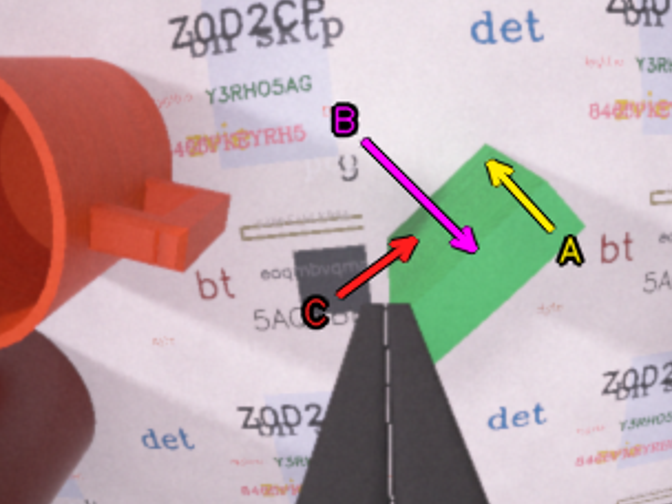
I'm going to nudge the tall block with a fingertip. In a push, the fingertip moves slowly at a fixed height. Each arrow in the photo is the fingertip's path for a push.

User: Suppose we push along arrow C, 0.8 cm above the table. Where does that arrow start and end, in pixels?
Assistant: From (340, 294) to (412, 240)

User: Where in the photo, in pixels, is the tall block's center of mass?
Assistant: (465, 233)

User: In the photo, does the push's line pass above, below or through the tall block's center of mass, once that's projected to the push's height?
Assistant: Through it

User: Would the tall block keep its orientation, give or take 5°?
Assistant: Yes.
